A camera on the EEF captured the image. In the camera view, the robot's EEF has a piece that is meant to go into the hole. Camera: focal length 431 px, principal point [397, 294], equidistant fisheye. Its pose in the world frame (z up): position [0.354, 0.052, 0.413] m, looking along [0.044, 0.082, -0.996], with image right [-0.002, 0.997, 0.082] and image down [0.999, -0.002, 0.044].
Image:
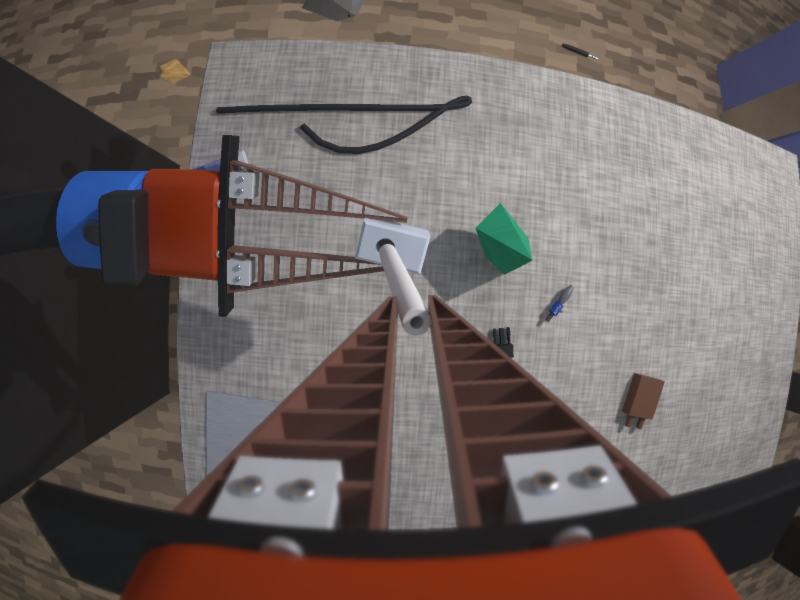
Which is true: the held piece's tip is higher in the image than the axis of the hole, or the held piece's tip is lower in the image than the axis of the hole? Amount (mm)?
0.1 mm higher
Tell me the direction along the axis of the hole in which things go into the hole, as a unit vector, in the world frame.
[-0.26, 0.09, -0.96]
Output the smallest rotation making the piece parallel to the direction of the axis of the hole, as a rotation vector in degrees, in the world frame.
[7, 0, -2]
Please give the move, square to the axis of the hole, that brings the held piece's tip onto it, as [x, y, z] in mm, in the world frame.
[0.1, -2.0, -0.2]
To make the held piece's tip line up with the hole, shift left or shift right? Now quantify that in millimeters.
2.0 mm left
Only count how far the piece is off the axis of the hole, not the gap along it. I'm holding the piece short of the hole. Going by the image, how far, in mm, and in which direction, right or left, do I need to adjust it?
2.0 mm, left
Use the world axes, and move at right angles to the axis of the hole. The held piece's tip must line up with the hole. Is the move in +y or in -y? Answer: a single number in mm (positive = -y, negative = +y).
2.0
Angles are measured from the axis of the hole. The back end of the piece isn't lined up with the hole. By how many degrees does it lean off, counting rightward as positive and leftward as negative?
+7°
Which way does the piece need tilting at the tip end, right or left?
Right
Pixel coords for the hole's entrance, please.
[385, 248]
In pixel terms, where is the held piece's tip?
[387, 252]
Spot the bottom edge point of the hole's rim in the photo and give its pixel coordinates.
[385, 257]
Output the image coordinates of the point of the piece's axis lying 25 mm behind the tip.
[391, 262]
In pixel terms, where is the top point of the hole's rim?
[385, 238]
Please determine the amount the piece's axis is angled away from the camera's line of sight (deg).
13
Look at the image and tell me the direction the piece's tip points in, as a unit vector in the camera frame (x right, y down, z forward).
[-0.11, -0.31, 0.95]
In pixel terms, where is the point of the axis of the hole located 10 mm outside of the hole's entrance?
[384, 251]
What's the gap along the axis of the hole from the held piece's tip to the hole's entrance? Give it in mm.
Hard to tell when looking along the axis: probably 5 to 33 mm. A side view would help.
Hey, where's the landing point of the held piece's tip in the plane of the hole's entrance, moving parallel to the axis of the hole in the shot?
[388, 247]
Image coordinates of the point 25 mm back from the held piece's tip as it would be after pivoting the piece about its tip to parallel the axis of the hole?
[385, 262]
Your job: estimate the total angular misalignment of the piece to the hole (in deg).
7
